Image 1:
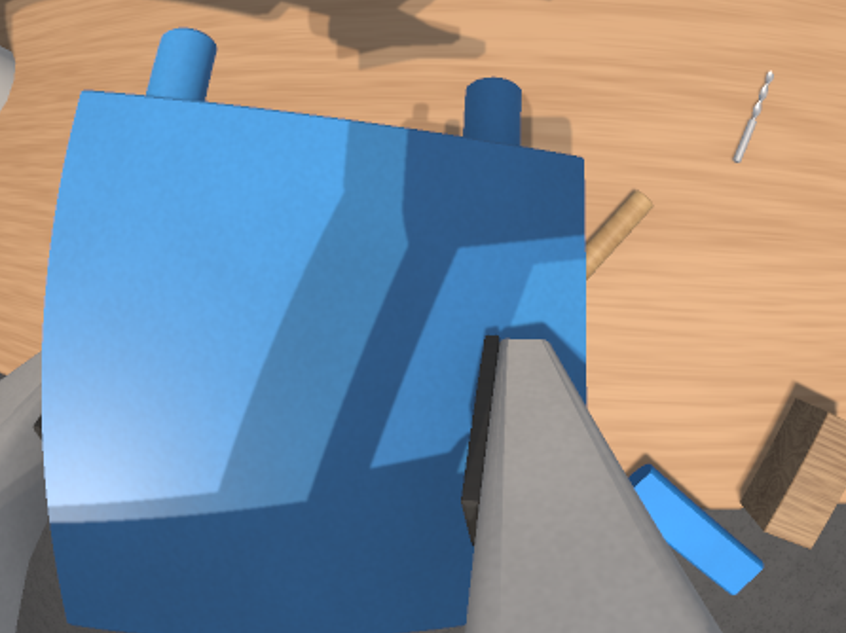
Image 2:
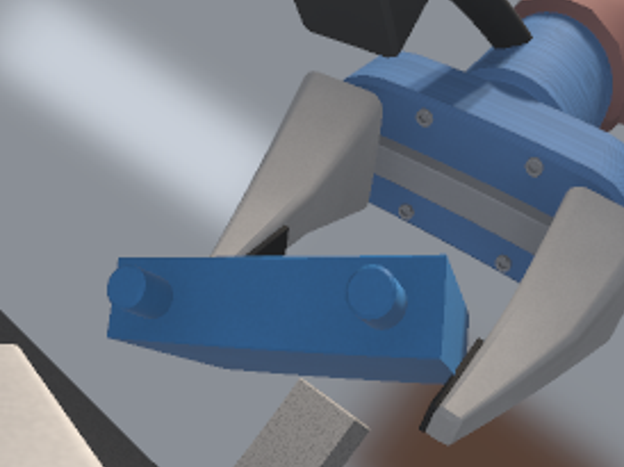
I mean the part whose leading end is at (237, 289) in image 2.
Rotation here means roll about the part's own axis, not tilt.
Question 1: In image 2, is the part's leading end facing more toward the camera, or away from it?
toward
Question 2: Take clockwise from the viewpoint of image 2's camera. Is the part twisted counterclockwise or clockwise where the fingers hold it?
counterclockwise
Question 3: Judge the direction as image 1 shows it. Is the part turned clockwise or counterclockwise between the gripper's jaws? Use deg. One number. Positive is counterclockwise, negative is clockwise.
-28
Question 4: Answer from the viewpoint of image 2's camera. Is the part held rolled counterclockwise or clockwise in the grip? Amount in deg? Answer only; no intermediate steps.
counterclockwise, 28°
